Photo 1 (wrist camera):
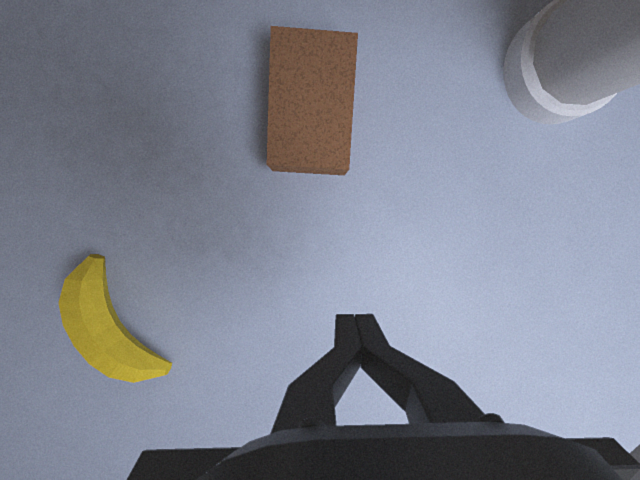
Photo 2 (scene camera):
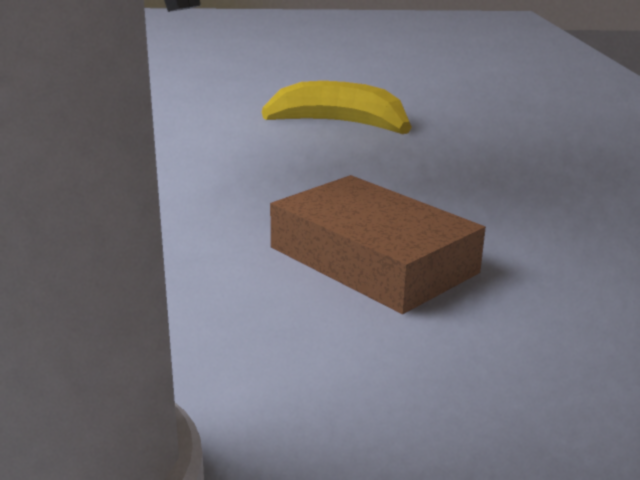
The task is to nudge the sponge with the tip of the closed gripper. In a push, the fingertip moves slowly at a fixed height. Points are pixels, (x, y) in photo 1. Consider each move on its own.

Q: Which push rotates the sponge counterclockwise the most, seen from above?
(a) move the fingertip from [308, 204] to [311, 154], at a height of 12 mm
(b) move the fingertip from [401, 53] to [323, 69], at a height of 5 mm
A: (b)

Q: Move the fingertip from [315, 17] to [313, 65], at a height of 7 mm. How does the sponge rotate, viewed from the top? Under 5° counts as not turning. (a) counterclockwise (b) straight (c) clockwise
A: b

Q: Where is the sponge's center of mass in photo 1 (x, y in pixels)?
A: [311, 108]
